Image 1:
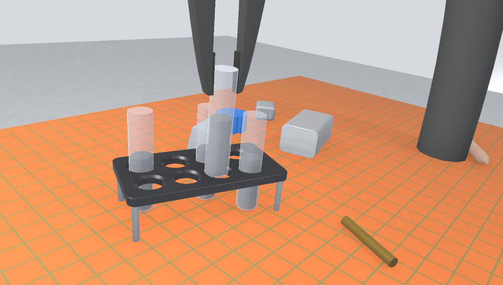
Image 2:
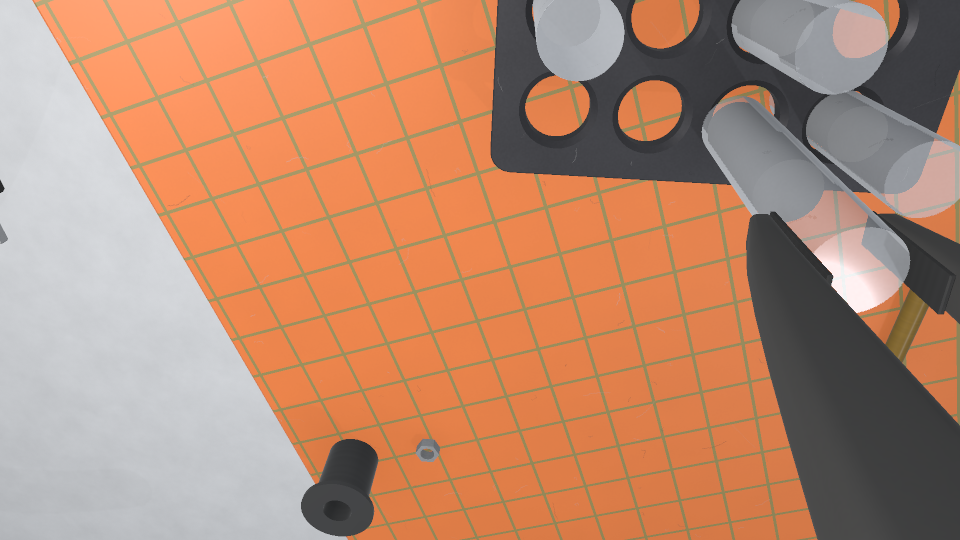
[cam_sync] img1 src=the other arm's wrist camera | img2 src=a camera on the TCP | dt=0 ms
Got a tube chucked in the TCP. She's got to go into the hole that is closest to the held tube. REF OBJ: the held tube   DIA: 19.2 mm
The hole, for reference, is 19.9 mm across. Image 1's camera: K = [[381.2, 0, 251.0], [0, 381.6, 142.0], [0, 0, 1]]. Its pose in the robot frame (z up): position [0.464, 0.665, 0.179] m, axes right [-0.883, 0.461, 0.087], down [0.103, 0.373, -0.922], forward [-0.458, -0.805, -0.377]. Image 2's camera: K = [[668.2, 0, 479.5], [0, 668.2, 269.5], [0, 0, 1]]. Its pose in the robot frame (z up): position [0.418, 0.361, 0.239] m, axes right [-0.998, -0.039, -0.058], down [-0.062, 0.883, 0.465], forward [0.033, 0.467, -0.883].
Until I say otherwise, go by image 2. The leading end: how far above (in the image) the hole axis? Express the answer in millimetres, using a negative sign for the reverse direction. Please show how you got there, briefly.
Leading end at (733, 126), hole at (747, 120)
Gap along the axis ≈ 0.6 mm
Pushed straight in, it lands at (733, 126)
Its miss has a component of 6.2 px toward the bottom of the picture
Scale that way ≈ 3.36 px/mm
Offset = 6.2 / 3.36 = 1.8 mm
Answer: -1.8

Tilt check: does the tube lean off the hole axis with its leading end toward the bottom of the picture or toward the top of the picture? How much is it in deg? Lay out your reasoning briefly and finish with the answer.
Leading end at (733, 126)
50 mm back along its center line: (791, 196)
If it were straight, that would be at (793, 186)
The difference has a component of 10.0 px toward the bottom of the picture
At about 4.14 px/mm, that's 10.0 / 4.14 = 2.4 mm
Its tail end leans asin(2.4 / 50) = 3° that way, so its leading end points toward the top of the picture
Answer: Up, 3°

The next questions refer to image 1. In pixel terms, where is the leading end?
(216, 172)

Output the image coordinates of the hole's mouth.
(219, 171)

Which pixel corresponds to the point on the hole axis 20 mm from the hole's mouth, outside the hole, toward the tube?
(220, 148)

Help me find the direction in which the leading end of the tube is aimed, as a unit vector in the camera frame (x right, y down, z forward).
[-0.11, 0.90, 0.41]

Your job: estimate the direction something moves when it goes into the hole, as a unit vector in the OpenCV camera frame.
[-0.09, 0.92, 0.38]

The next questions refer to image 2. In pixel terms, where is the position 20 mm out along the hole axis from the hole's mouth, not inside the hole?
(769, 140)

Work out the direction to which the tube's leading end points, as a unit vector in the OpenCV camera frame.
[0.06, -0.51, 0.86]

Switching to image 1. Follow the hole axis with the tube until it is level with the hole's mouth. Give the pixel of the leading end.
(216, 173)

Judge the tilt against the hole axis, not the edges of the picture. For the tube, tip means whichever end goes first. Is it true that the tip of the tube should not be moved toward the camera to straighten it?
No

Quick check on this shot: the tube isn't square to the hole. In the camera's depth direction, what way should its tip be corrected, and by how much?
Toward the camera, 2°
